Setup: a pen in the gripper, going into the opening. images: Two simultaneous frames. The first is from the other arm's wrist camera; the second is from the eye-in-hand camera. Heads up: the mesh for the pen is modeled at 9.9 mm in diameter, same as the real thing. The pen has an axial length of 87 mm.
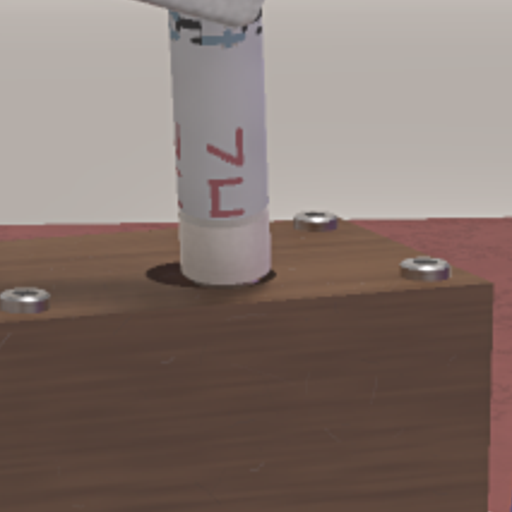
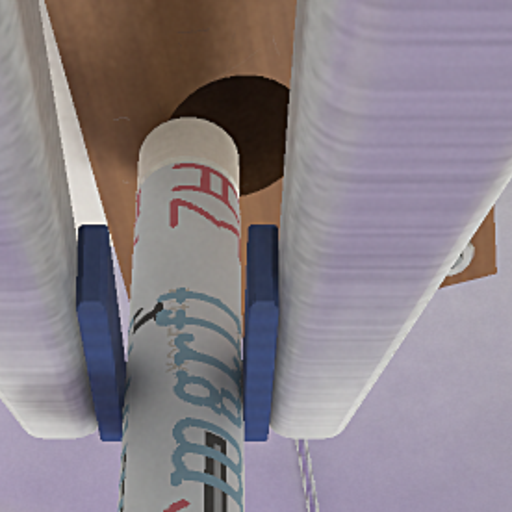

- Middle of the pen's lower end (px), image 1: x=226, y=274
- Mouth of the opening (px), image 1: x=210, y=273
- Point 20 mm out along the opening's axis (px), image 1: x=210, y=99
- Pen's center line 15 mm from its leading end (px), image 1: x=220, y=149
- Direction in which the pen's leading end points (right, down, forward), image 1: [0.09, 0.93, 0.36]
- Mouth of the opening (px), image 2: x=235, y=138
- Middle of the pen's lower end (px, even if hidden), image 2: x=188, y=155
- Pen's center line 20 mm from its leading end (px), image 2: x=186, y=277
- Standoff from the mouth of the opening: 0.001 m
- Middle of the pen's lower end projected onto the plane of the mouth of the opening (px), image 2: x=187, y=150
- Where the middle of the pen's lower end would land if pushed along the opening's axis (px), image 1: x=226, y=283
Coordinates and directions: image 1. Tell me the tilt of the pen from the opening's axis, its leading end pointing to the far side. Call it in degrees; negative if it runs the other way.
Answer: +11
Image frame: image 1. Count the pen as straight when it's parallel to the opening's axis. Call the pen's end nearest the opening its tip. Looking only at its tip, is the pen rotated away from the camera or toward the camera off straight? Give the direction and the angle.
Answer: Away from the camera, 11°
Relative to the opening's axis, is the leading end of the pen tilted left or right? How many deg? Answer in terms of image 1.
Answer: Right, 2°
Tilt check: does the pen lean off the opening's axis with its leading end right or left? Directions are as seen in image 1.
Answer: Right
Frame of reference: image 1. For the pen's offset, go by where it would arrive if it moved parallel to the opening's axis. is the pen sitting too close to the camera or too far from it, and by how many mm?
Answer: too close to the camera, 5 mm
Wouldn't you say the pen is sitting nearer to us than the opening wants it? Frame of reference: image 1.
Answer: Yes
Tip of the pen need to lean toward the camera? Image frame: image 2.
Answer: Yes
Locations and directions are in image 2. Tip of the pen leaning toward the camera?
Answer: No
